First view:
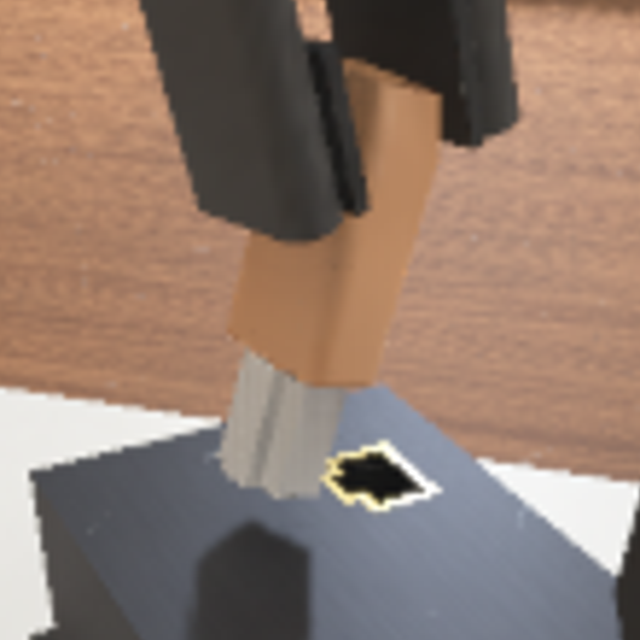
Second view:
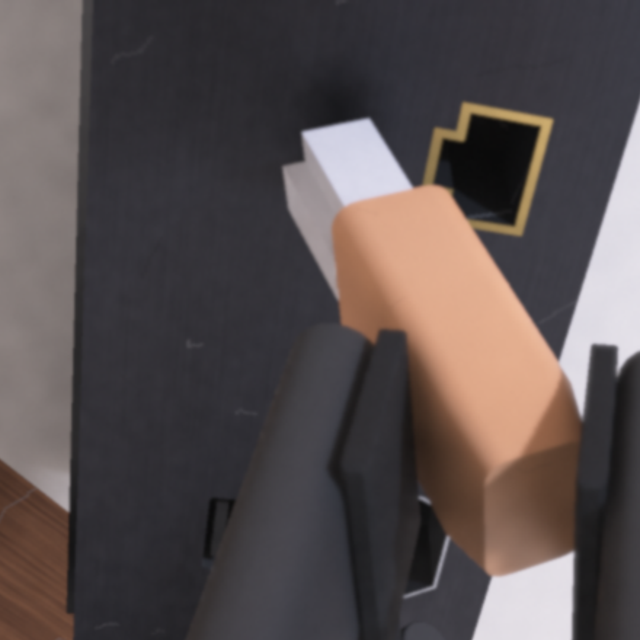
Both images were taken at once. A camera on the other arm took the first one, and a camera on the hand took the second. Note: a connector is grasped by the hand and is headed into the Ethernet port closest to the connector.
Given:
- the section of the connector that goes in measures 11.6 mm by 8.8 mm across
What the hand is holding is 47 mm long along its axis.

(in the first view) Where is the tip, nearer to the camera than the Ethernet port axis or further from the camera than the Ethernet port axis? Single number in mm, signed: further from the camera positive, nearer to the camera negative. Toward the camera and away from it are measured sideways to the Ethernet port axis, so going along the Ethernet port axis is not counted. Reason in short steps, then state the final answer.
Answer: The first view: tip at (267, 477), Ethernet port at (379, 476)
The second view: tip at (339, 174), Ethernet port at (493, 171)
Let g be the gap along the axis, d the offset away from the first view's camera, and s the offset to the right in the first view
s ≈ -13.8 mm
In the first view it looks 0.0 mm out along the axis: 0.87 g + 0.49 d + 0.02 s = 0.0
In the second view it looks -1.7 mm out along the axis: 0.54 g - 0.59 d + 0.61 s = -1.7
Solving: g = 4.4 mm, d = -7.3 mm
Final answer: -7.3

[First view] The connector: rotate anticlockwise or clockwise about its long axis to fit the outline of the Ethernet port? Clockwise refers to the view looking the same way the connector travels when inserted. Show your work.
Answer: Across its tip, its midline runs from (239, 479) to (295, 475)
Matched to the Ethernet port, that would run from (235, 475) to (299, 478)
So it's rolled about 13° anticlockwise
Final answer: clockwise

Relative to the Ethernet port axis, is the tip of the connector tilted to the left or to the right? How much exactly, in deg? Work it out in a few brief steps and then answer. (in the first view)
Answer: Tip at (267, 477)
30 mm back along its center line: (331, 233)
If it were straight, that would be at (254, 234)
The difference has a component of 76.4 px to the right
At about 9.06 px/mm, that's 76.4 / 9.06 = 8.4 mm
Its back end leans asin(8.4 / 30) = 16° that way, so its tip points to the left
Final answer: 16° left

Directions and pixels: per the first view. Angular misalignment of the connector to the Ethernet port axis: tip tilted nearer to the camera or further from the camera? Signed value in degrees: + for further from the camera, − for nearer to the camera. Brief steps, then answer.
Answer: If it were straight, the connector would be seen about 61° from end-on
It's seen about 69° from end-on
Its back end leans 69 - 61 = 8° further from the camera, so its tip points nearer to the camera
Final answer: -8
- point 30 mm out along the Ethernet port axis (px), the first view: (378, 246)
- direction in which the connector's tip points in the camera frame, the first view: [-0.27, 0.87, 0.42]
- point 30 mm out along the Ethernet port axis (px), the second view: (523, 354)
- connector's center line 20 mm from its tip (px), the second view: (413, 301)
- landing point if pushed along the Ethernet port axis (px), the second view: (339, 150)
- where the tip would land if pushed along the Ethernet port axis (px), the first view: (269, 509)
